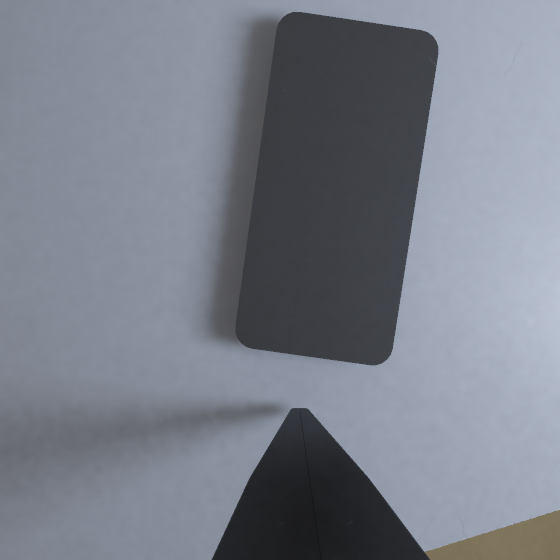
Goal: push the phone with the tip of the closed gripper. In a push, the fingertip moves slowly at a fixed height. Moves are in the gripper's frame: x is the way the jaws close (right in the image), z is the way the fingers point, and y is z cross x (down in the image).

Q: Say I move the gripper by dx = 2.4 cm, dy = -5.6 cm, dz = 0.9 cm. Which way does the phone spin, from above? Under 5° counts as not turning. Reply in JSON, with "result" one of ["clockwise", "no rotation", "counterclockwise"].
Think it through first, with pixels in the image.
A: The push goes from (299, 411) to (353, 288).
In the image, it goes mostly up.
The center of mass is at (334, 193).
The push's line passes right of the center of mass.
Pushing up, right of the center of mass, turns it counterclockwise.
Answer: {"result": "counterclockwise"}
